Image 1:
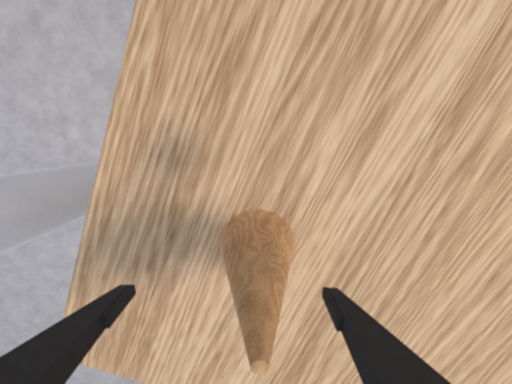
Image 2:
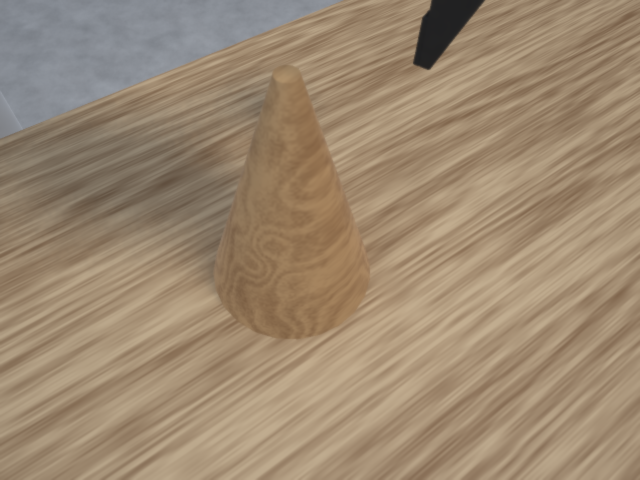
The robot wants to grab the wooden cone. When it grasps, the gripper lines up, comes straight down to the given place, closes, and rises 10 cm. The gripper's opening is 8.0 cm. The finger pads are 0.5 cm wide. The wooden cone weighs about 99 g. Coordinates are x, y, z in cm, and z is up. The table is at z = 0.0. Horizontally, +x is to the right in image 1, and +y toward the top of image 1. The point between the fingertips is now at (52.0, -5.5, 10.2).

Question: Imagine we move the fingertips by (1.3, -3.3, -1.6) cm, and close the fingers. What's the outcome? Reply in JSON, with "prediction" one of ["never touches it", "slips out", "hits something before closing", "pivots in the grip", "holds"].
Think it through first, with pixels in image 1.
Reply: Open fingertips: (185, 320) and (331, 322)
Their height above the table: 8.6 cm
Way in: clear.
The fingers overlap it by 2.2 cm from their tips.
Width at the pads: 2.0 cm
Once gripped, the pads press on it about 15° from head-on.
Weight: about 99 g
Center of mass: (257, 263), 0.2 cm horizontally from the middle of where it's gripped
The pads can hold that.
Answer: {"prediction": "holds"}
